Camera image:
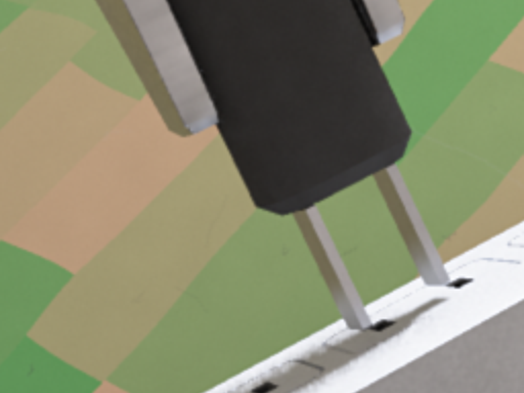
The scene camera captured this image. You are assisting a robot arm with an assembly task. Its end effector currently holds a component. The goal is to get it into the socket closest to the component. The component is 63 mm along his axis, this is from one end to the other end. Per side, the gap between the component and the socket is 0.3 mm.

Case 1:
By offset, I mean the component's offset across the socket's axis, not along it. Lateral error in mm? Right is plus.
-2.6 mm
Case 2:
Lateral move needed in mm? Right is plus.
2.6 mm
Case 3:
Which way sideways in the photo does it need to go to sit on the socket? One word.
right
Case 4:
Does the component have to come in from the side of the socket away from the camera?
No
